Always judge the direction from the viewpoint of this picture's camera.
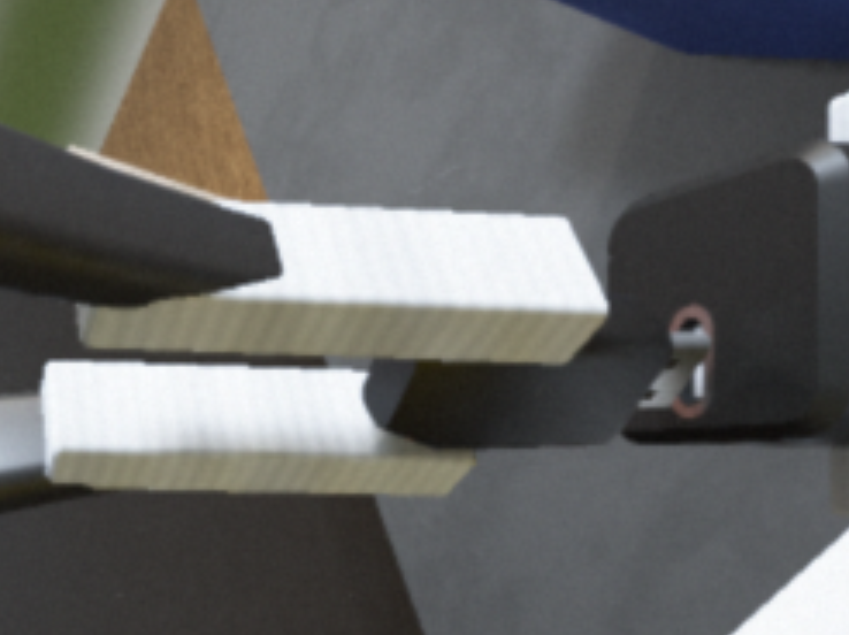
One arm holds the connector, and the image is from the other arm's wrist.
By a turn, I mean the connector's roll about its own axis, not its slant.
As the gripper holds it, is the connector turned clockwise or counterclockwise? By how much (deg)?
counterclockwise, 13°

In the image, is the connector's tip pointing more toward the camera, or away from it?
away
